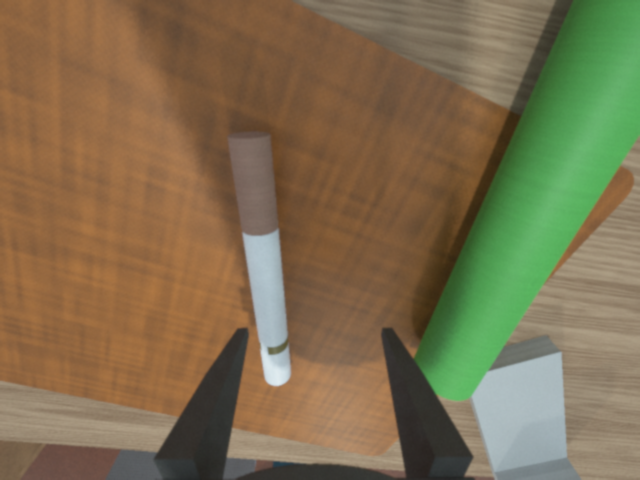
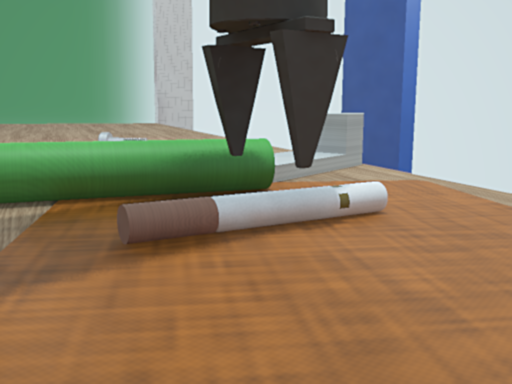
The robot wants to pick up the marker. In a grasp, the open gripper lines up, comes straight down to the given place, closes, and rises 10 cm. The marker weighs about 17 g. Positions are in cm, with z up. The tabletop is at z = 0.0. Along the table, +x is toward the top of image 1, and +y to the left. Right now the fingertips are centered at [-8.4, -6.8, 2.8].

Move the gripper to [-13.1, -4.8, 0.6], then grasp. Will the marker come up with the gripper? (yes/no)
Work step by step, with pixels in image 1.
Open fingertips: [232, 361] and [334, 361]
Their height above the table: 0.6 cm
Way in: clear.
The fingers overlap it by 1.0 cm from their tips.
Width at the pads: 1.6 cm
Once gripped, the pads press on it head-on.
Weight: about 17 g
Center of mass: [266, 280], 6.2 cm horizontally from the middle of where it's gripped
The pads can hold that.
Answer: yes

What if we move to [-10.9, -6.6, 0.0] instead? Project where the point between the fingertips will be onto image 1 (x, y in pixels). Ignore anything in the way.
[313, 326]

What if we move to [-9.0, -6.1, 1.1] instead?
[303, 315]
